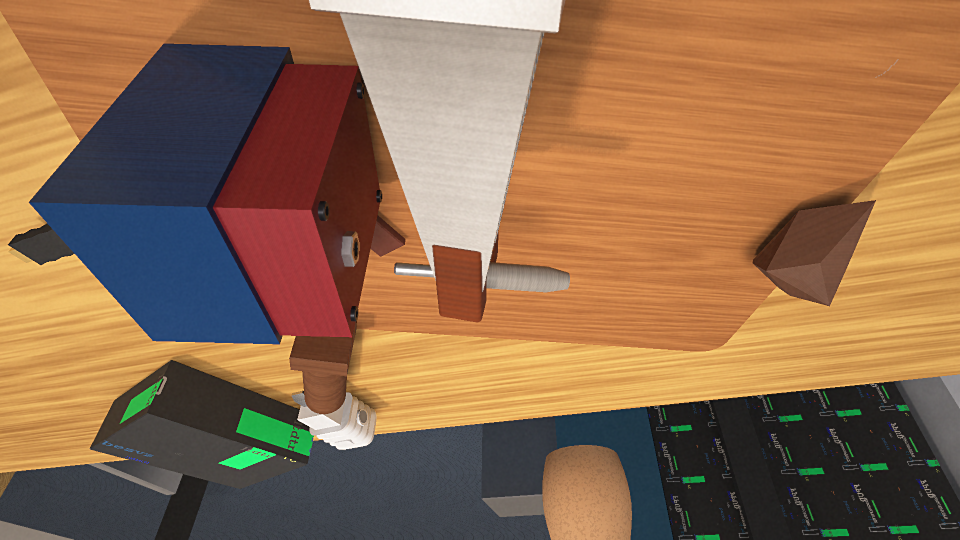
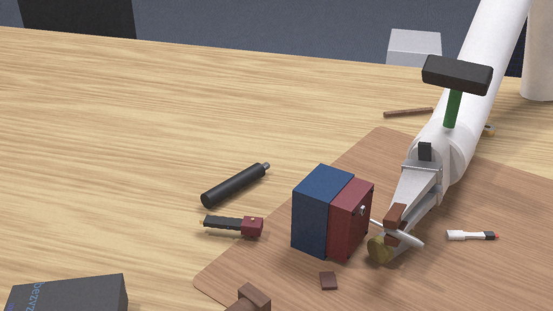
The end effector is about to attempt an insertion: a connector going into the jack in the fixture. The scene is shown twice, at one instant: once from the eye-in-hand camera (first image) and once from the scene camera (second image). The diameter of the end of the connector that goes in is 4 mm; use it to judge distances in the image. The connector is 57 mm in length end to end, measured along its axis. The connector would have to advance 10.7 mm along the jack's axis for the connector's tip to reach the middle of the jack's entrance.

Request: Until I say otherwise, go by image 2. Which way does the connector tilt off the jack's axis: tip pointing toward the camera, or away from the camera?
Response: Away

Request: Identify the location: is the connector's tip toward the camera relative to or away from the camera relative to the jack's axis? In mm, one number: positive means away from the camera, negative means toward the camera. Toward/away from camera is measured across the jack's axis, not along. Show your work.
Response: Image 2: tip at [369, 219], jack at [363, 211]
Image 1: tip at [394, 268], jack at [355, 248]
Let g be the gap along the axis, d the offset away from image 2's camera, and s the offset downward in image 2
s ≈ 5.9 mm
In image 2 it looks 8.5 mm out along the axis: 0.96 g + 0.26 d = 8.5
In image 1 it looks 5.9 mm across the axis (down is positive): -0.99 d - 0.16 s = 5.9
Solving: g = 10.7 mm, d = -6.9 mm
Answer: -6.9

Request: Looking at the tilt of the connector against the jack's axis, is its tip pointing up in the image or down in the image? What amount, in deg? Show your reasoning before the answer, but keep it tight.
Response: Tip at [369, 219]
50 mm back along its center line: [416, 243]
If it were straight, that would be at [419, 238]
The difference has a component of 5.6 px down in the image
At about 1.06 px/mm, that's 5.6 / 1.06 = 5.3 mm
Its tail end leans asin(5.3 / 50) = 6° that way, so its tip points up in the image
Answer: Up, 6°
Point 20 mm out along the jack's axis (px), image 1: [421, 250]
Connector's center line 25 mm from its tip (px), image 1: [472, 274]
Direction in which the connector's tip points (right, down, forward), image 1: [-0.99, -0.07, -0.12]
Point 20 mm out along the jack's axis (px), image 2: [382, 218]
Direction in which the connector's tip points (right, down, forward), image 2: [-0.78, -0.37, 0.51]
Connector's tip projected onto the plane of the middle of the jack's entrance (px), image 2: [359, 216]
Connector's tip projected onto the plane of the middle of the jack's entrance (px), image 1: [360, 267]

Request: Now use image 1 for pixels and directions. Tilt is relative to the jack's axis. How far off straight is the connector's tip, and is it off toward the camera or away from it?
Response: 7°, toward the camera
